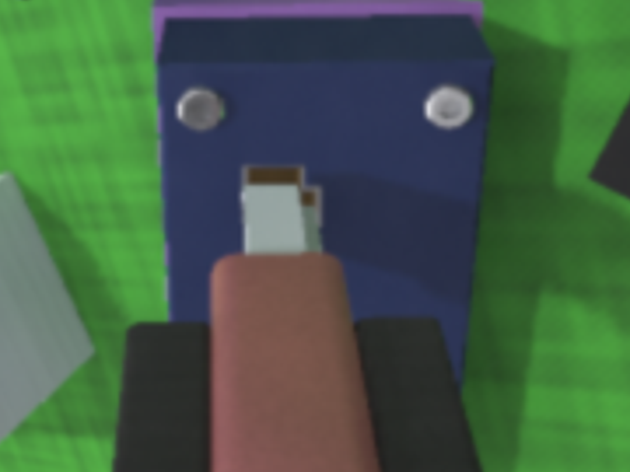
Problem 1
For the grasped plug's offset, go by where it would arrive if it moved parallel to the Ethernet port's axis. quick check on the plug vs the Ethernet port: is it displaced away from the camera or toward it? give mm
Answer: toward the camera, 1.8 mm
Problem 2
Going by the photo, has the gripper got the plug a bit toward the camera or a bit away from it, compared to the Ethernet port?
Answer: A bit toward the camera, 1.8 mm.
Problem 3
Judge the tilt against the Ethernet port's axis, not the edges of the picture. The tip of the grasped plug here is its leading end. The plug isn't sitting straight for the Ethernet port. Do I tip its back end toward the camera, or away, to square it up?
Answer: Toward
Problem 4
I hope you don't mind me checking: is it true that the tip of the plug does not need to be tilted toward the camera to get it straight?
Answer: Yes
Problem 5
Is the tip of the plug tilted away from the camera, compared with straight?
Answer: No
